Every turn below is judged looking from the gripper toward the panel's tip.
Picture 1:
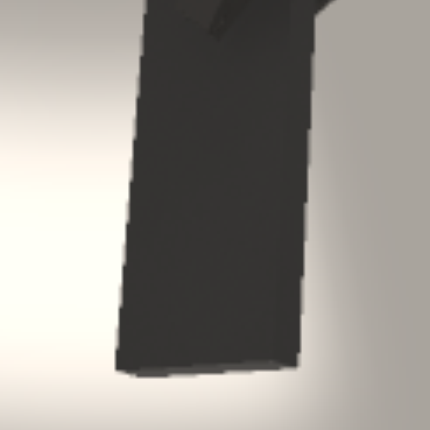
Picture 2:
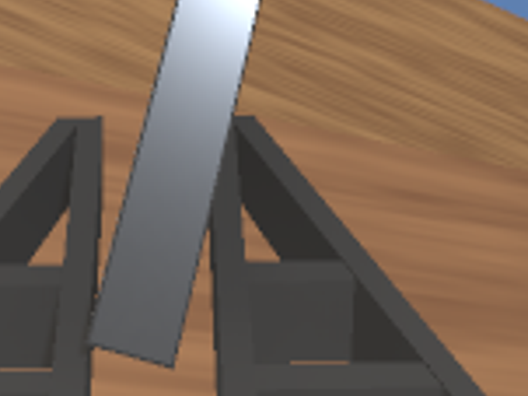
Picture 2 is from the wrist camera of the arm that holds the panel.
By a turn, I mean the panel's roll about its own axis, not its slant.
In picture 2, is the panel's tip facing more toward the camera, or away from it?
away
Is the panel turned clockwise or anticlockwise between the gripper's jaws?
clockwise
